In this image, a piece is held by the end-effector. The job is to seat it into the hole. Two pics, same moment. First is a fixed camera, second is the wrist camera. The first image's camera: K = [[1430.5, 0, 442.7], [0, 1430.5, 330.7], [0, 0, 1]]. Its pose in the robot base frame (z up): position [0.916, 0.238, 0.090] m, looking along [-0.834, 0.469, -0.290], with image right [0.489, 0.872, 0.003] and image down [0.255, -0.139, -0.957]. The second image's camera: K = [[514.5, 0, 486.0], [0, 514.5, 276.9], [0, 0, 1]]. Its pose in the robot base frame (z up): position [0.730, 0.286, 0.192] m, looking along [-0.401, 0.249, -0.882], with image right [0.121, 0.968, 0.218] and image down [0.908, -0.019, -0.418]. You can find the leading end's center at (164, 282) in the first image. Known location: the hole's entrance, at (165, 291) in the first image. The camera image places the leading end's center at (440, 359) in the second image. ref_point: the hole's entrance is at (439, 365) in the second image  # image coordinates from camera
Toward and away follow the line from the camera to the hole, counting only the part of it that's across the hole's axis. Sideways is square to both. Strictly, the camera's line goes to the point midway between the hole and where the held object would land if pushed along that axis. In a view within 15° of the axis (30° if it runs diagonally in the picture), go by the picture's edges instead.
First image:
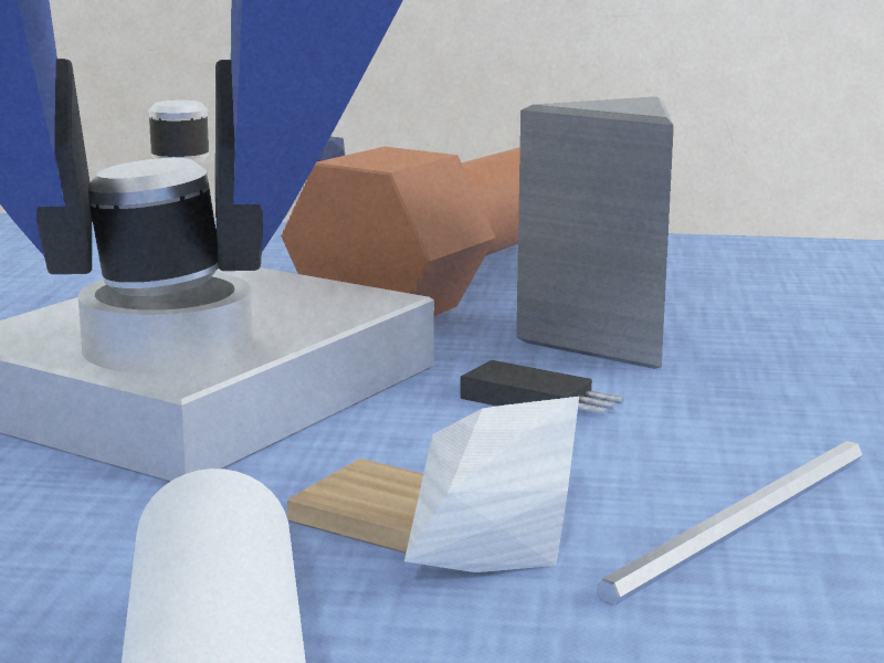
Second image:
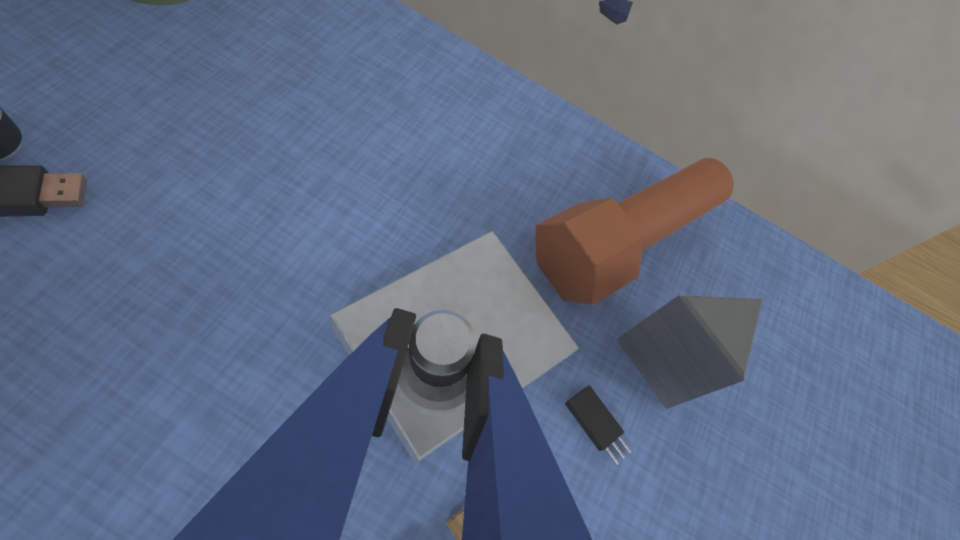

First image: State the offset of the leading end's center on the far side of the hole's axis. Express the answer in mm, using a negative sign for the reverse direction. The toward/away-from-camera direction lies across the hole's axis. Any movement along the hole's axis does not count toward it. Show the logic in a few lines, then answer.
The first image: leading end at (164, 282), hole at (165, 291)
The second image: leading end at (440, 359), hole at (439, 365)
Let g be the gap along the axis, d the offset away from the first image's camera, and s the offset to the right in the first image
s ≈ -0.1 mm
In the first image it looks 1.5 mm out along the axis: 0.97 g + 0.26 d = 1.5
In the second image it looks 2.1 mm out along the axis: 0.29 g + 0.93 d + 0.22 s = 2.1
Solving: g = 1.0 mm, d = 2.0 mm
Answer: 2.0
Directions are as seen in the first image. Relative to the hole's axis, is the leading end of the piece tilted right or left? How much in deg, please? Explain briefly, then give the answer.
Leading end at (164, 282)
20 mm back along its center line: (145, 169)
If it were straight, that would be at (158, 168)
The difference has a component of 12.5 px left
At about 6.03 px/mm, that's 12.5 / 6.03 = 2.1 mm
Its tail end leans asin(2.1 / 20) = 6° that way, so its leading end points right
Answer: right, 6°
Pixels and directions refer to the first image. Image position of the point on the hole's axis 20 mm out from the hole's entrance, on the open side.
(159, 176)
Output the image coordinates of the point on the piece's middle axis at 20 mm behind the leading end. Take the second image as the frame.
(443, 338)
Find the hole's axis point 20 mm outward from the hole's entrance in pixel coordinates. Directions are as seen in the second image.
(448, 348)
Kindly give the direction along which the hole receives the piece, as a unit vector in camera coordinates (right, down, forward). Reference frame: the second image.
[-0.22, 0.42, 0.88]
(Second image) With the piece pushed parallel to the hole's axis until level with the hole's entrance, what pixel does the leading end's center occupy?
(440, 360)
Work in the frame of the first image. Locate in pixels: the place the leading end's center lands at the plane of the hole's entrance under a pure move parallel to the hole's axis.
(164, 288)
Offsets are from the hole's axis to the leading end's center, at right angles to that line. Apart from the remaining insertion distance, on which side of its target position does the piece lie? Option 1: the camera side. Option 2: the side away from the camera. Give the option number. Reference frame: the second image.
2
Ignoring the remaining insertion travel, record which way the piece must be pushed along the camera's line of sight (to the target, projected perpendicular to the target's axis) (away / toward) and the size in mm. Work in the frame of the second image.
Toward, 1.8 mm
